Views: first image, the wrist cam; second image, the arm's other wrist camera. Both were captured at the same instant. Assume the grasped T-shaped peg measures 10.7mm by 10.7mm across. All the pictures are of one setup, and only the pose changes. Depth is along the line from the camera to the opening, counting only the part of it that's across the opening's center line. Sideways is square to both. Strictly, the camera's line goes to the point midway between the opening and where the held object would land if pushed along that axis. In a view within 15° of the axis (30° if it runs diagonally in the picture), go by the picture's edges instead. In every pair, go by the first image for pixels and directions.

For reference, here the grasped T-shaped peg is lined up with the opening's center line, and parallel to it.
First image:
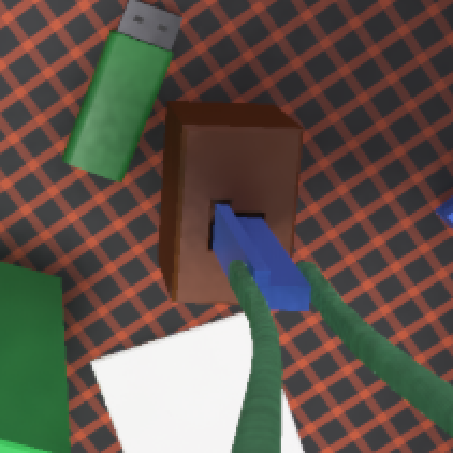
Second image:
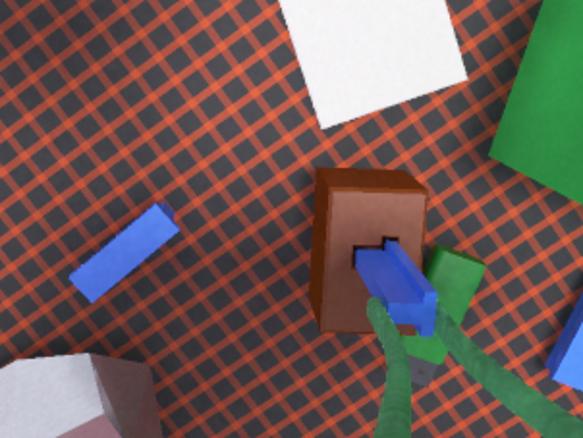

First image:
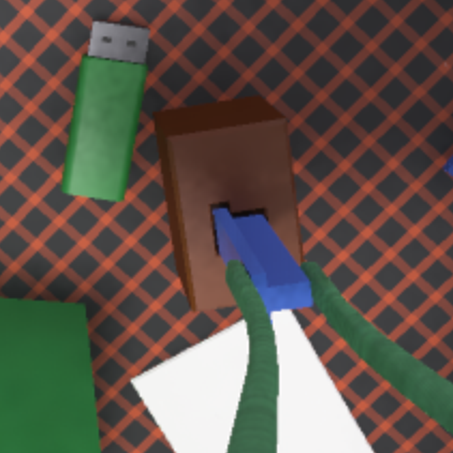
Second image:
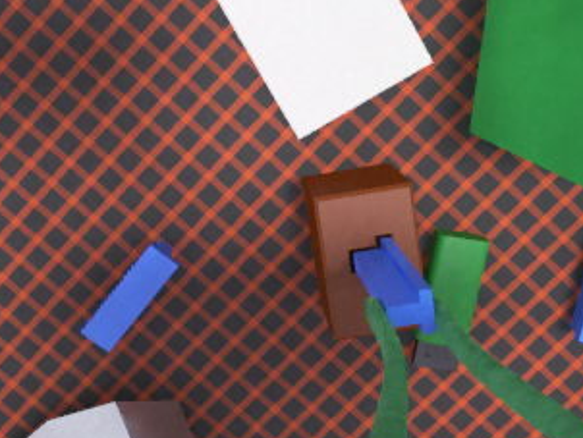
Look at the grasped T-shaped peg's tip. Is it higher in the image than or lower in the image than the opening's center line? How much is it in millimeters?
0.3 mm lower
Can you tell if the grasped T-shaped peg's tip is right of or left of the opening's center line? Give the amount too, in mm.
0.2 mm left
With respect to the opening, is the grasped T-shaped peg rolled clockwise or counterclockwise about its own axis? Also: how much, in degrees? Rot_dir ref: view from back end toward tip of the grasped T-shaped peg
0°
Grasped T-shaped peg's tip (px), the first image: (239,228)
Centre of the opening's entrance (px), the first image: (240,226)
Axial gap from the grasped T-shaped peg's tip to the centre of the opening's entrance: 0.5 mm

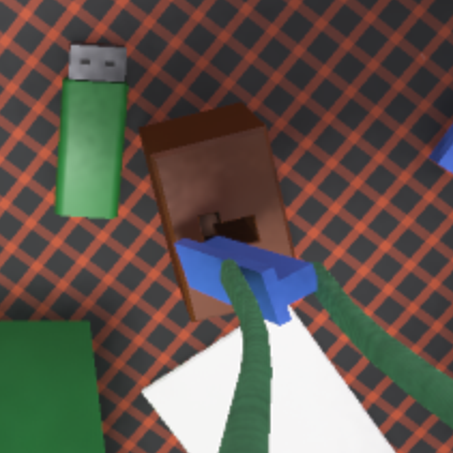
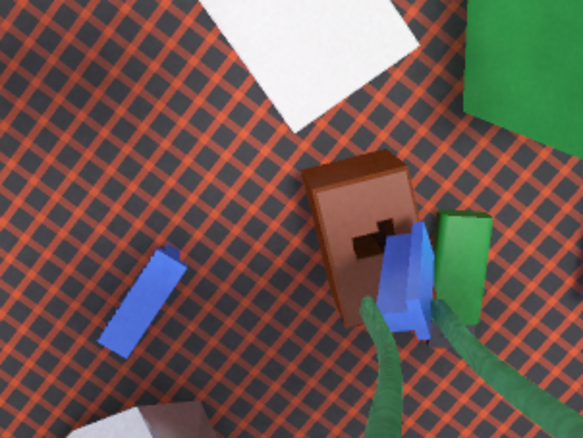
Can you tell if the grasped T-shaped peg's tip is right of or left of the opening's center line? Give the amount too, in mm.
8.0 mm left
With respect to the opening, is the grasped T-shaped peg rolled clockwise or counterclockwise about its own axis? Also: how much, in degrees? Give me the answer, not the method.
4° counterclockwise
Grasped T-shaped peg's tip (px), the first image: (201,255)
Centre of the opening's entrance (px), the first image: (230,235)
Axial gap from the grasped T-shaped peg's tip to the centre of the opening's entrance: 5.5 mm
